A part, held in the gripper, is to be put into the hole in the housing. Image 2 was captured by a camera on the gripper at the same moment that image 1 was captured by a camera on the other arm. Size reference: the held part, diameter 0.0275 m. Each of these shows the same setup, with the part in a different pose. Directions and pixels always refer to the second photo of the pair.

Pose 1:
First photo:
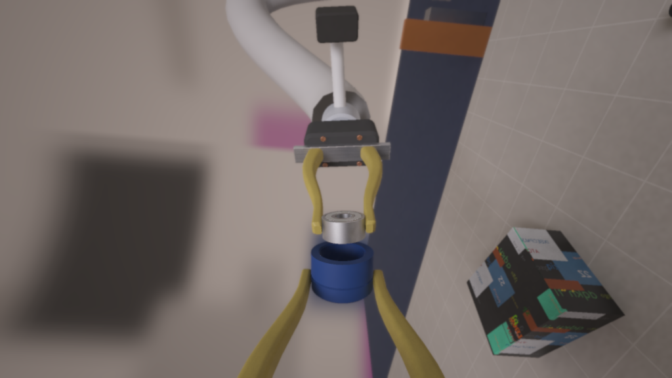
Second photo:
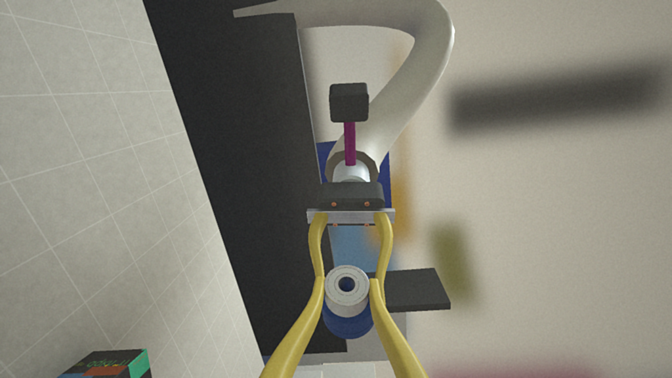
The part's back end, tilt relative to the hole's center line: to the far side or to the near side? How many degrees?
0°

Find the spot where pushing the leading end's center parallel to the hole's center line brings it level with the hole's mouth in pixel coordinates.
(346, 301)

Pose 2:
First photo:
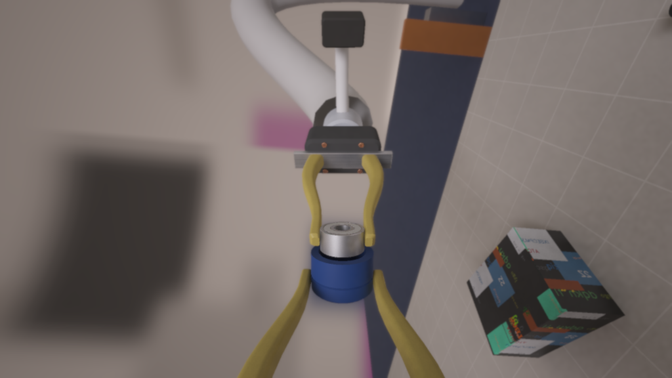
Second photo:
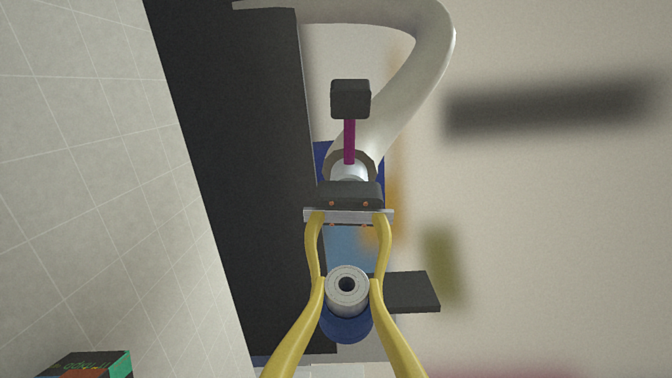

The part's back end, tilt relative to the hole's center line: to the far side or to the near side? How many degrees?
0°

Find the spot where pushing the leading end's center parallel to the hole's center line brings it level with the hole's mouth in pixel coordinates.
(346, 296)

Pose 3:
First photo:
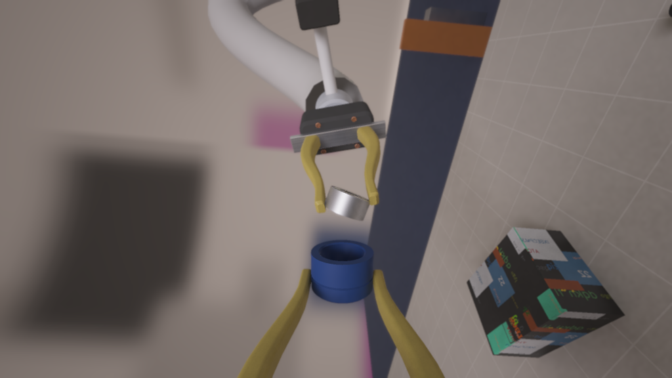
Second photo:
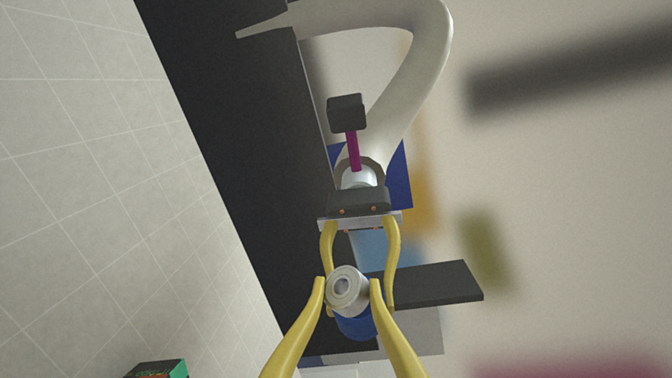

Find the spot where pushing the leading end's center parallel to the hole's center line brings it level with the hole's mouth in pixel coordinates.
(356, 311)

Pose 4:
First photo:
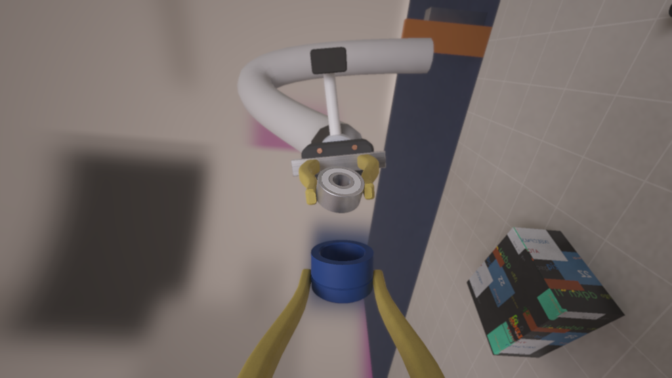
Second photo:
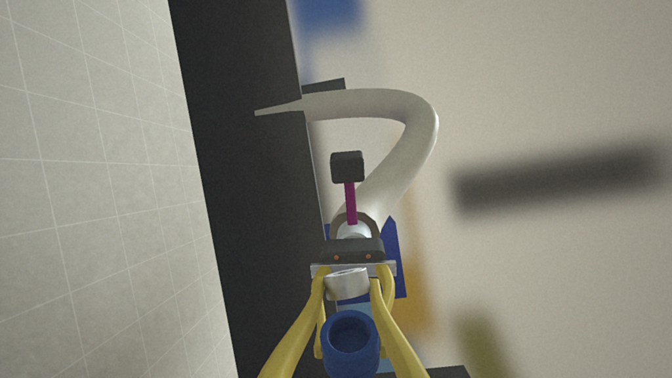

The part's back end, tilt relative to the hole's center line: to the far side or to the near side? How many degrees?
Far side, 32°

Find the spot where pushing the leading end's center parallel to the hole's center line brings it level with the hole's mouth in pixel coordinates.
(352, 335)
